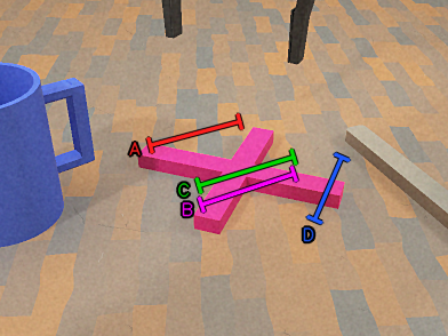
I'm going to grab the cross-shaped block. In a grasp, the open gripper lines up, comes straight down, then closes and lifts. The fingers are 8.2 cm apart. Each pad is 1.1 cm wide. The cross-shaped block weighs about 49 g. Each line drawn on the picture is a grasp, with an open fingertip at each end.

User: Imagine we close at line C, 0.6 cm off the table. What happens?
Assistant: It's held firmly, and lifts cleanly.
